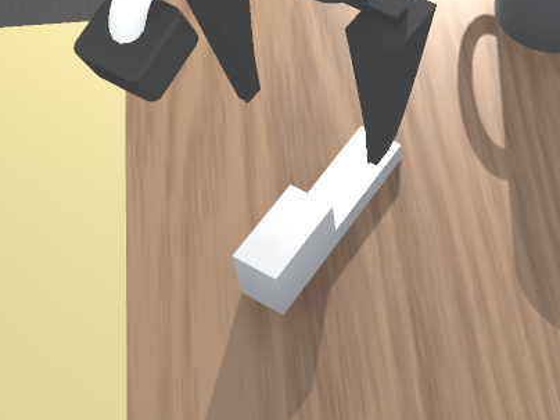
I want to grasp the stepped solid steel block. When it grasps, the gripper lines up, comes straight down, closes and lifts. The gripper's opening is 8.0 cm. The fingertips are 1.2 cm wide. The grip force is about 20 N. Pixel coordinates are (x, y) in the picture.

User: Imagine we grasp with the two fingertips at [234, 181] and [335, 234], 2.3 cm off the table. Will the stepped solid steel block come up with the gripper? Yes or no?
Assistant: Yes
